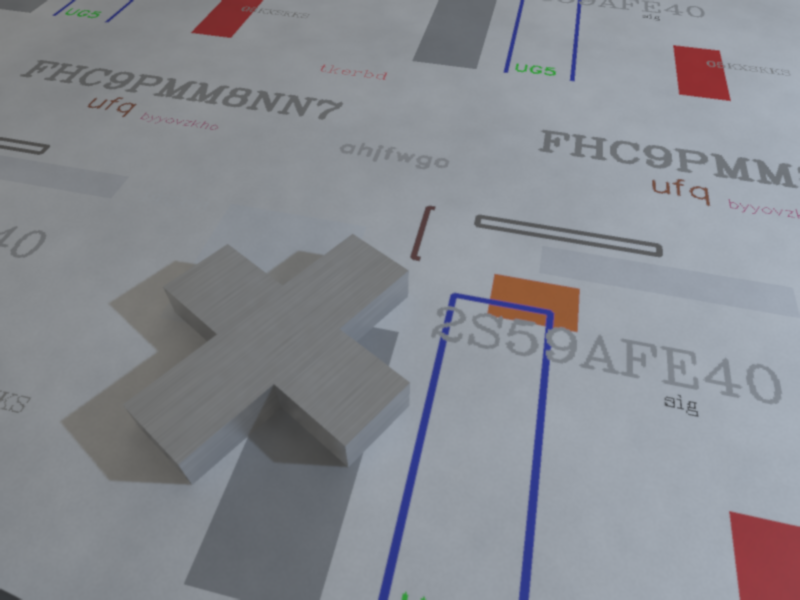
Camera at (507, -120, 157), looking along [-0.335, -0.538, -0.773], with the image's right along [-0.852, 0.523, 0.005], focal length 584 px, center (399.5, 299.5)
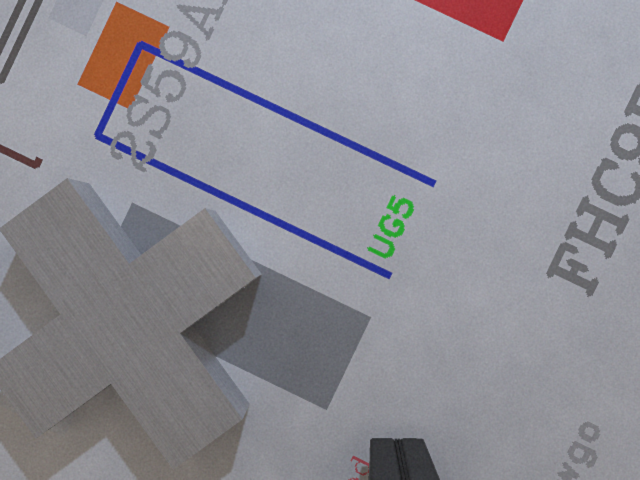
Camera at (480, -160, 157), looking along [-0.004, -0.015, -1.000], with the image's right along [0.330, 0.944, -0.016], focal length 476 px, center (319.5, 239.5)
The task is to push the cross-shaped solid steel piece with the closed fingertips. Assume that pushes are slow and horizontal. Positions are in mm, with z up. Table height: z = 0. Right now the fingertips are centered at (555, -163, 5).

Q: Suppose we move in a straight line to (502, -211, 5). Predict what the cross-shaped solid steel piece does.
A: It slides, and turns clockwise by about 15° (seen from above).
